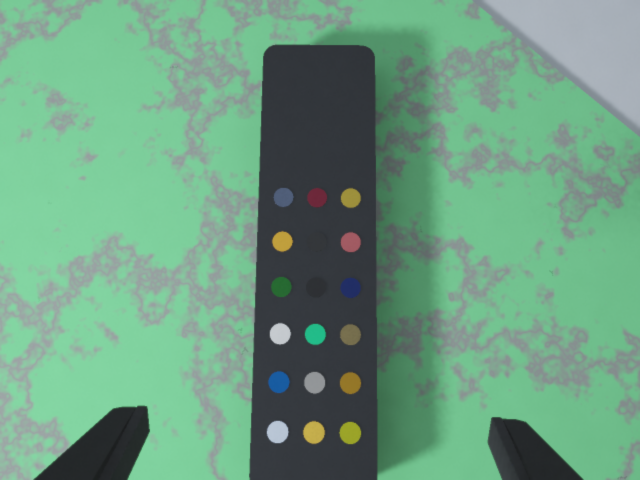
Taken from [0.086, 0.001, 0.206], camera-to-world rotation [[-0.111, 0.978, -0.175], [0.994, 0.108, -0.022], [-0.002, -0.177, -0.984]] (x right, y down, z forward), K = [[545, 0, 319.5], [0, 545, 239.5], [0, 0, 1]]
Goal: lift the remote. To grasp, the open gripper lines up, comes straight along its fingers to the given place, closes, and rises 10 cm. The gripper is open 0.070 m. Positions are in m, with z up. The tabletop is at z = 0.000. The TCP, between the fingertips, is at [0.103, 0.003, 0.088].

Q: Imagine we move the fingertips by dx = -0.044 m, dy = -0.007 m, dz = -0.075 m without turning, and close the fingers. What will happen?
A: It's held firmly, and lifts cleanly.
